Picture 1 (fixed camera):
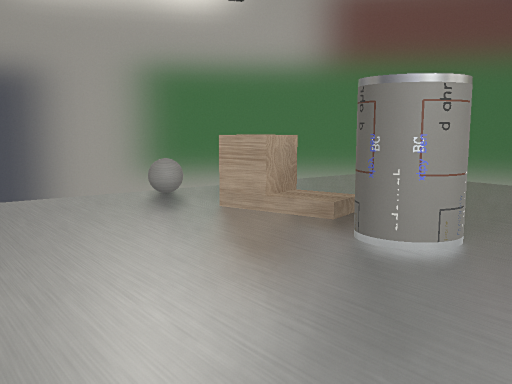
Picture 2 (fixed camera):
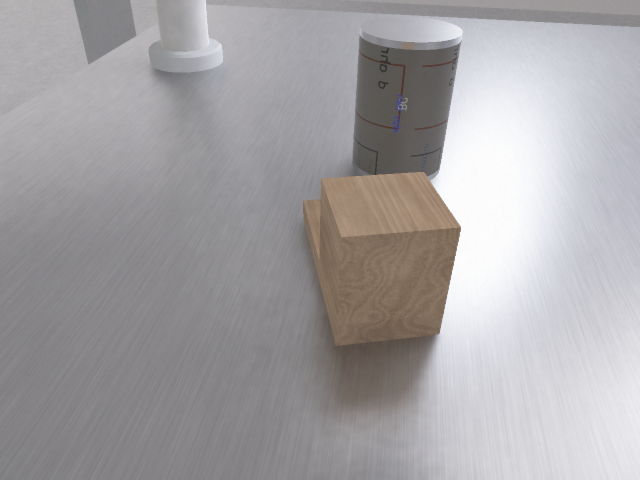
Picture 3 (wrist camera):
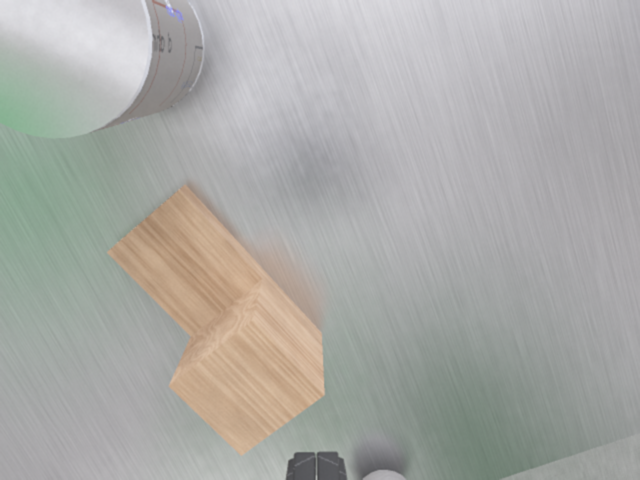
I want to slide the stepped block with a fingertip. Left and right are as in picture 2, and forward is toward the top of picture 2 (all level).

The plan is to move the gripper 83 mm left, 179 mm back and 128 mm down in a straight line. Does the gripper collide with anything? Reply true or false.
false
